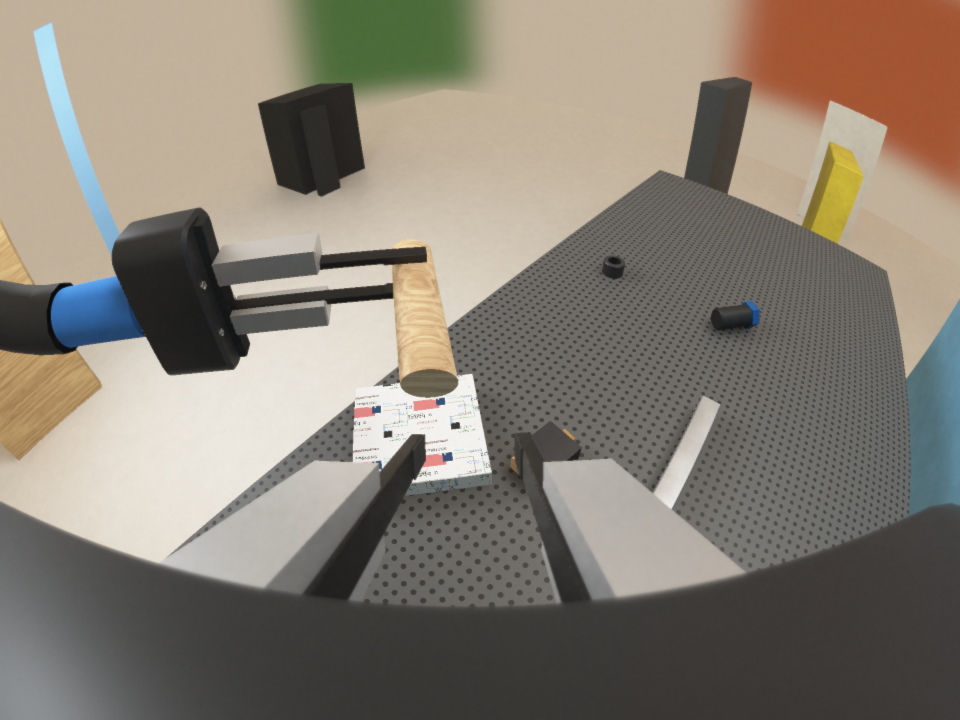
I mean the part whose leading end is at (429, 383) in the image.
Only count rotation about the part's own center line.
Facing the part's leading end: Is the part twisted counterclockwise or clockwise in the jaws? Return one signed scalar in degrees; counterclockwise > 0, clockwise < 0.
-10
